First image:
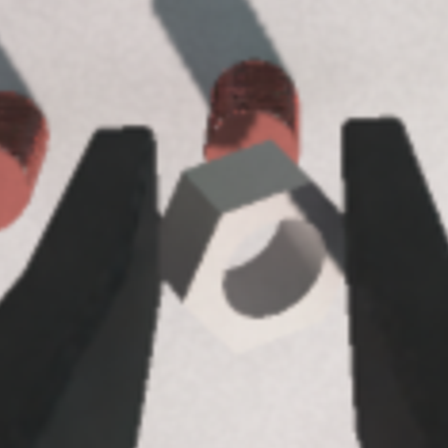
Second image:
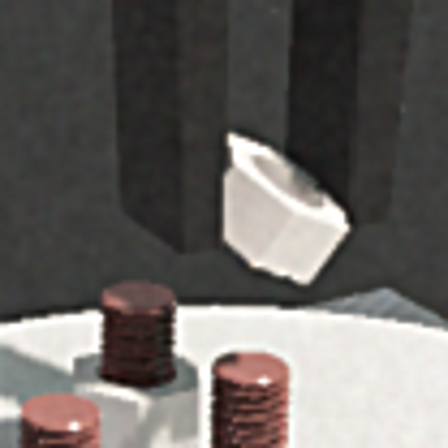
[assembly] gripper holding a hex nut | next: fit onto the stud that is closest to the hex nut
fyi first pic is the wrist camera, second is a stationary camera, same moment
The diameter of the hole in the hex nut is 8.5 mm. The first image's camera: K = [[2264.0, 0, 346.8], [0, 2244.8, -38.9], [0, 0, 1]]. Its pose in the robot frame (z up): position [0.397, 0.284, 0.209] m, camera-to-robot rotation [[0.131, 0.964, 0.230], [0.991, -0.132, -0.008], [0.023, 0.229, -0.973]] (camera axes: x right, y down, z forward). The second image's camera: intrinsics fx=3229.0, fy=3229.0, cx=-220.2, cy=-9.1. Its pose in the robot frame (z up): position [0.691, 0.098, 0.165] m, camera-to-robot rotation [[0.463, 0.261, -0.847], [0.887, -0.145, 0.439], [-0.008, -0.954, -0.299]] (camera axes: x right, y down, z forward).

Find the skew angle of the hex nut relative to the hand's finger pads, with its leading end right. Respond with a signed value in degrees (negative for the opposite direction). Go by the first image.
-28
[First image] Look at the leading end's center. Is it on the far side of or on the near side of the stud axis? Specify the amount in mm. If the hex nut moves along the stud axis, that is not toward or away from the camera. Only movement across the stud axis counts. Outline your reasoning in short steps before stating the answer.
The first image: leading end at [232, 222], stud at [251, 156]
The second image: leading end at [248, 236], stud at [251, 364]
Let g be the gap along the axis, d the offset away from the first image's camera, and s the offset to the right in the first image
s ≈ -1.2 mm
In the first image it looks 5.0 mm out along the axis: 0.31 g + 0.95 d + 0.01 s = 5.0
In the second image it looks 12.3 mm out along the axis: 0.92 g - 0.37 d + 0.17 s = 12.3
Solving: g = 13.9 mm, d = 0.7 mm
=> 0.7 mm to the far side
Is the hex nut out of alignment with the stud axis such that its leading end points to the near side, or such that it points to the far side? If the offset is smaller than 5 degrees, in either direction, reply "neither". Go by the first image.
Near side
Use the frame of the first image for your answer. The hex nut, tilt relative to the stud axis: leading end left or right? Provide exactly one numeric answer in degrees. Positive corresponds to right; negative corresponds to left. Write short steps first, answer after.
Leading end at [232, 222]
10 mm back along its center line: [295, 291]
If it were straight, that would be at [228, 270]
The difference has a component of 69.0 px right
At about 14.07 px/mm, that's 69.0 / 14.07 = 4.9 mm
Its tail end leans asin(4.9 / 10) = 29° that way, so its leading end points left
=> -29
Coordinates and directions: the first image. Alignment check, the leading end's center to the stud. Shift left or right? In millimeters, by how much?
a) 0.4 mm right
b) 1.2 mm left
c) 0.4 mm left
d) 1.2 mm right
d
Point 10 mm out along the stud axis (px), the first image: [249, 196]
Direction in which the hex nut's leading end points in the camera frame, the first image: [-0.49, -0.41, 0.76]
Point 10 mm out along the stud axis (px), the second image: [254, 270]
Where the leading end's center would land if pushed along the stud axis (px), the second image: [243, 369]
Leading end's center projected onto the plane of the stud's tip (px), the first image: [236, 163]
